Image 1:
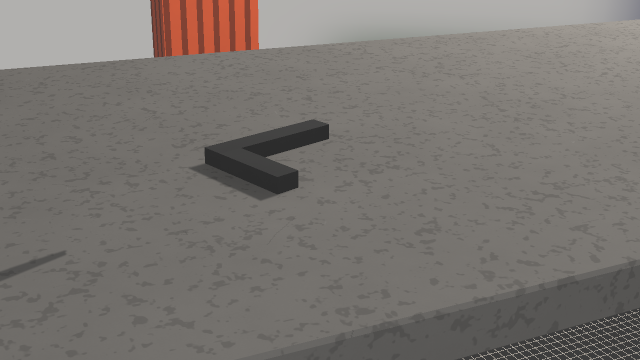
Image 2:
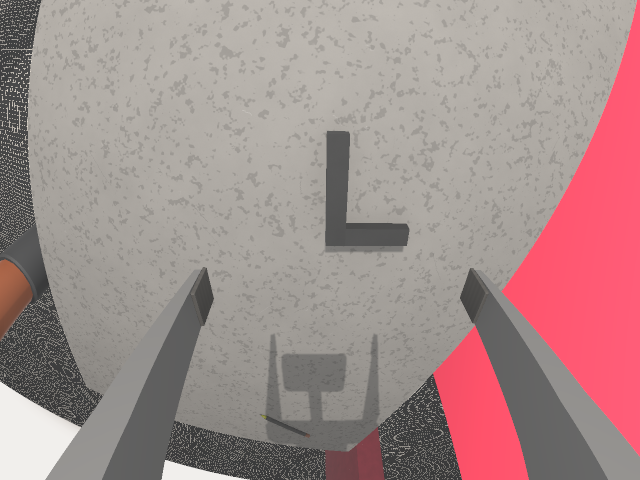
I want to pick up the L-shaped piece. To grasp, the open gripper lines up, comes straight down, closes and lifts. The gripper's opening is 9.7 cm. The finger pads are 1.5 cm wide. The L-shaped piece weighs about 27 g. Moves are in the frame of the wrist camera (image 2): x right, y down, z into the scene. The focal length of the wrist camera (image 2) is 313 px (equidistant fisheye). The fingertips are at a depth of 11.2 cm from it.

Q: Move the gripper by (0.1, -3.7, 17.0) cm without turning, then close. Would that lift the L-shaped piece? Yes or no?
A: No
